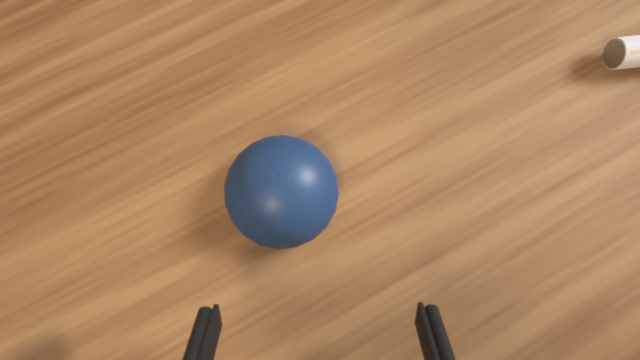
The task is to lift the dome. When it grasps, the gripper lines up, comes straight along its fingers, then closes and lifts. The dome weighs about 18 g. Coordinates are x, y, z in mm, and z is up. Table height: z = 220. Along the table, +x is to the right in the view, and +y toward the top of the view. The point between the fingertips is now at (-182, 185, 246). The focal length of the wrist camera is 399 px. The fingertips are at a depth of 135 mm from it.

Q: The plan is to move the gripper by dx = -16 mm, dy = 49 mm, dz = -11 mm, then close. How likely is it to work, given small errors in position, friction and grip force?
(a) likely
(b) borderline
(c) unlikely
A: b

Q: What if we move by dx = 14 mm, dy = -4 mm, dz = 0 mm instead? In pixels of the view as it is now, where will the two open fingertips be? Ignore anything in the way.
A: (263, 327) and (459, 326)

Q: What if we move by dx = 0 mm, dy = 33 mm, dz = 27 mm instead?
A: (206, 201) and (430, 199)

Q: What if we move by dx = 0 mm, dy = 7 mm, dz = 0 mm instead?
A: (222, 291) and (414, 289)

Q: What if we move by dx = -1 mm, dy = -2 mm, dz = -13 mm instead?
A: (225, 317) and (405, 316)
